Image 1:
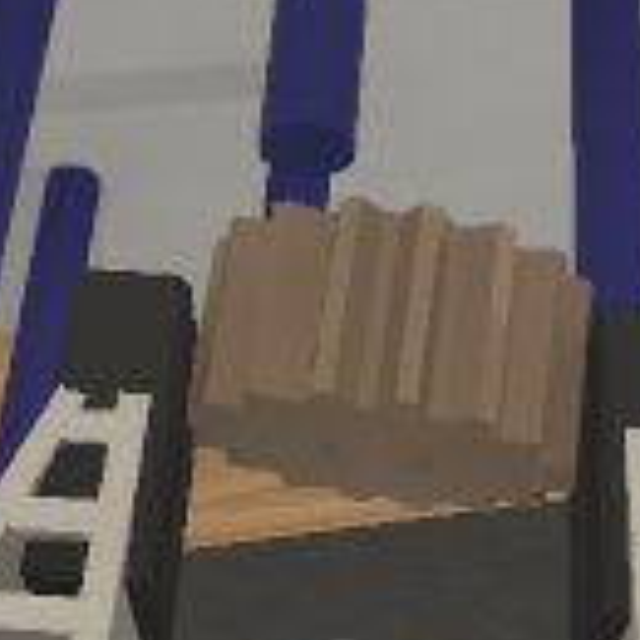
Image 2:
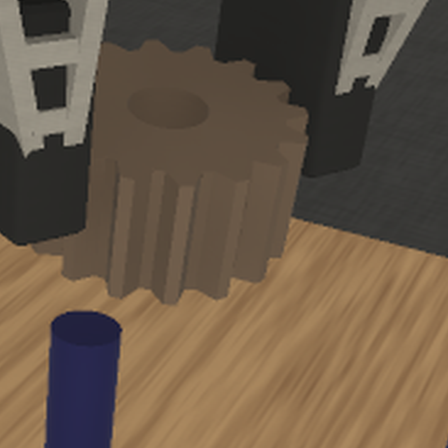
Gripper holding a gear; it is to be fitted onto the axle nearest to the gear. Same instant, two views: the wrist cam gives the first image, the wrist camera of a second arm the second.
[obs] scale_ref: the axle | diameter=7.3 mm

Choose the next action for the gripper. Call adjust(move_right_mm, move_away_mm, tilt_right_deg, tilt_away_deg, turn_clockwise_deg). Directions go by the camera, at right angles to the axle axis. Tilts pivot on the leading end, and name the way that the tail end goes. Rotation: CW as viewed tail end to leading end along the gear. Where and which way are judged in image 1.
adjust(-7.6, 0.4, 4, -7, 0)
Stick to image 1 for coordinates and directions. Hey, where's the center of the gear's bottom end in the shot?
(402, 276)
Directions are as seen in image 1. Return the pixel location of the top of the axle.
(306, 150)
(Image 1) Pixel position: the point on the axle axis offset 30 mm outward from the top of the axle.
(267, 552)
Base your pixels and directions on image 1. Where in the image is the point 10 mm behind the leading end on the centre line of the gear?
(383, 415)
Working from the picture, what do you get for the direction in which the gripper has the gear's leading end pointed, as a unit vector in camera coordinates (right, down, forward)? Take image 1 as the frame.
[0.15, -0.87, 0.47]
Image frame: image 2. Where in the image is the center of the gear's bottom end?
(153, 223)
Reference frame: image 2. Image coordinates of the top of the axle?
(86, 327)
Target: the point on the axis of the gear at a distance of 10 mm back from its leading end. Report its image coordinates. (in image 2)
(165, 134)
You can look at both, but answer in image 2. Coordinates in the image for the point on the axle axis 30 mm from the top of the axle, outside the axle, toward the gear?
(107, 30)
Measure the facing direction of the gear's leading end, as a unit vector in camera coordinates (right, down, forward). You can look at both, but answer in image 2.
[-0.09, 0.70, 0.71]
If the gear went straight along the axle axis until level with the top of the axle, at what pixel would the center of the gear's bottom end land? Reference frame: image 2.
(144, 310)
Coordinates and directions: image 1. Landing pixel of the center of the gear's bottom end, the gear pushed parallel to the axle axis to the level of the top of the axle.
(409, 155)
